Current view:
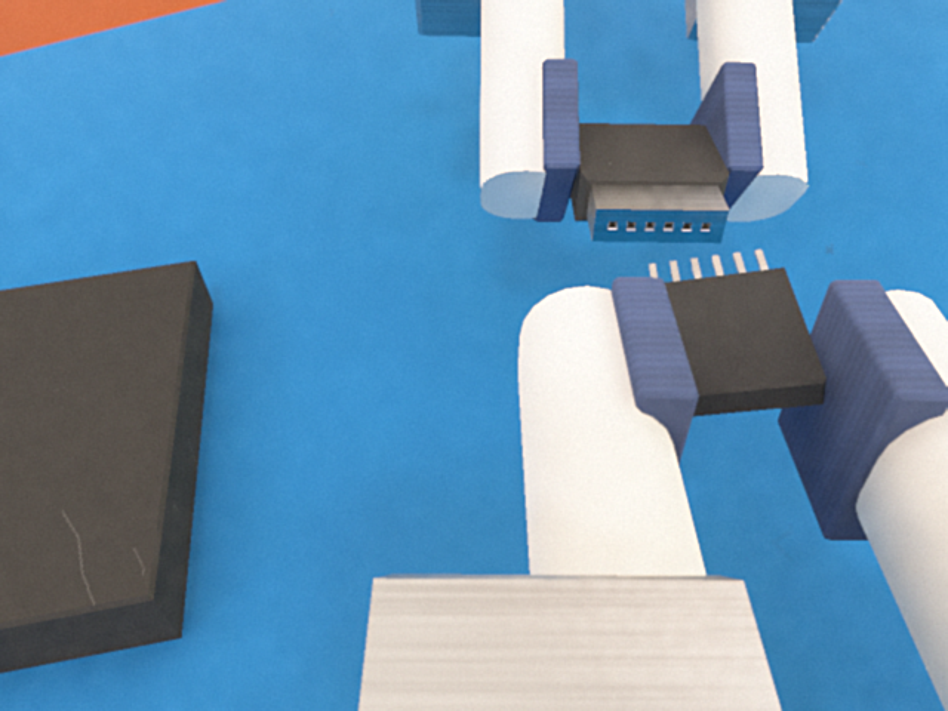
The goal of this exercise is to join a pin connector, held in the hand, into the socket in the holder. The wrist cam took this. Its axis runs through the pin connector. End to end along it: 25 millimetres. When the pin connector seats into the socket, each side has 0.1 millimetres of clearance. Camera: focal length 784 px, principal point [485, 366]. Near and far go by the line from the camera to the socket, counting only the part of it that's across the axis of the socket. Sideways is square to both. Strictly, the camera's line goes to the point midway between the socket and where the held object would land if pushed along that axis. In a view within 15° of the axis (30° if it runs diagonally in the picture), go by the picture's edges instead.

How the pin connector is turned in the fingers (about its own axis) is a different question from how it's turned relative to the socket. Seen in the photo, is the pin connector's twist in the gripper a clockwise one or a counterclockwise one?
It's a counterclockwise twist.

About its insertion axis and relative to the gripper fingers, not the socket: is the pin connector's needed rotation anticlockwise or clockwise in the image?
clockwise

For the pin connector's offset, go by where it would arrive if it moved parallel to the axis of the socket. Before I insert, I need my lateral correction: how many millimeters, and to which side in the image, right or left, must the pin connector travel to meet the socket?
4 mm, left

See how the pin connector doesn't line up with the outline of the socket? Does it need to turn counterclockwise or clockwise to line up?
clockwise

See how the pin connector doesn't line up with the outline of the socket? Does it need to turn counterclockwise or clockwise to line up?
clockwise

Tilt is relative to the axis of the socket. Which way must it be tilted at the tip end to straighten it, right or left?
left

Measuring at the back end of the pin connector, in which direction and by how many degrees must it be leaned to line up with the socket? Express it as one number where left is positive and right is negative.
-4°

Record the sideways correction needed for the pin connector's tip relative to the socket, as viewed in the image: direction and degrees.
Left, 4°
